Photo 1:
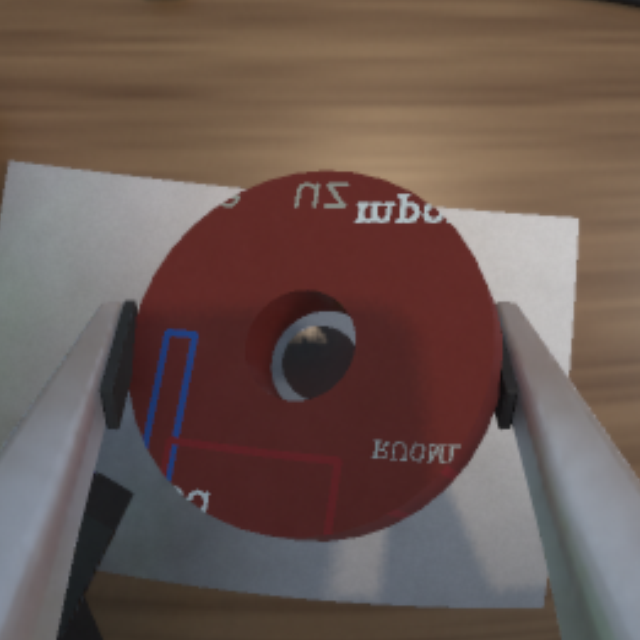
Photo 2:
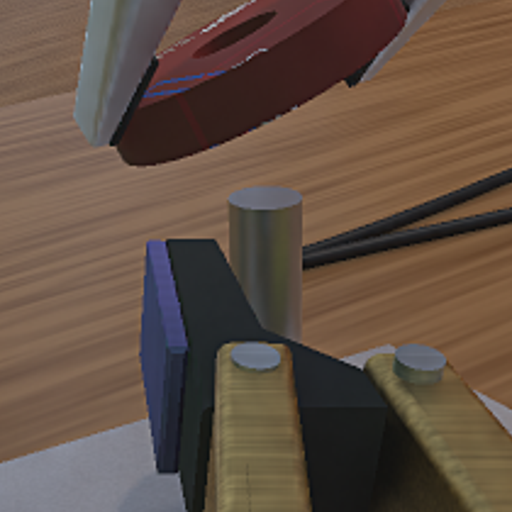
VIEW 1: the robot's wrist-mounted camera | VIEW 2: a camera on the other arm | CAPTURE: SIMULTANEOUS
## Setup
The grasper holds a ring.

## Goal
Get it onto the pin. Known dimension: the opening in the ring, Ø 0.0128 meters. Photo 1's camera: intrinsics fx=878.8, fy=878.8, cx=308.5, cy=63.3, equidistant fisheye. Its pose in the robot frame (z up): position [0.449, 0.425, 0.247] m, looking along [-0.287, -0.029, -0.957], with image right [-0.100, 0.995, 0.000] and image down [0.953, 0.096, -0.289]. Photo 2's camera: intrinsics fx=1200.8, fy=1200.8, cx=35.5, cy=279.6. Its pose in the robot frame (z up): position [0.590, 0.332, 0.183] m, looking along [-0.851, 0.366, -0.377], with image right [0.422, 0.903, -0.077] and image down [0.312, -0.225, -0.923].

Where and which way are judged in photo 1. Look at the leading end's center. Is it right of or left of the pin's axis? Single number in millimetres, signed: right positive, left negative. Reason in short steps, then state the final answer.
Leading end at [322, 362], pin at [320, 363]
Gap along the axis ≈ 15.8 mm
Pushed straight on, it lands at [320, 356]
Its miss has a component of 0.3 px left
Scale that way ≈ 7.43 px/mm
Offset = 0.3 / 7.43 = 0.0 mm
=> 0.0
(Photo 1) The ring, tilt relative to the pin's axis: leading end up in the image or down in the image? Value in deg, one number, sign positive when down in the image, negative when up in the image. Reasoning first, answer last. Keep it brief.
Leading end at [322, 362]
10 mm back along its center line: [293, 340]
If it were straight, that would be at [323, 366]
The difference has a component of 26.2 px up in the image
At about 9.22 px/mm, that's 26.2 / 9.22 = 2.8 mm
Its tail end leans asin(2.8 / 10) = 16° that way, so its leading end points down in the image
=> 16
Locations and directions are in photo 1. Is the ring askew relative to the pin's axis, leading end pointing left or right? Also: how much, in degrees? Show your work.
Leading end at [322, 362]
10 mm back along its center line: [293, 340]
If it were straight, that would be at [323, 366]
The difference has a component of 30.2 px left
At about 9.4 px/mm, that's 30.2 / 9.4 = 3.2 mm
Its tail end leans asin(3.2 / 10) = 19° that way, so its leading end points right
=> Right, 19 degrees
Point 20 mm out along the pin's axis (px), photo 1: [323, 372]
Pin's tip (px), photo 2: [265, 197]
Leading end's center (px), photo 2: [259, 87]
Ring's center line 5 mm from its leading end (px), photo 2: [243, 55]
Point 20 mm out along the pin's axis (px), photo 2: [264, 58]
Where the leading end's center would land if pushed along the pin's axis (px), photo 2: [260, 196]
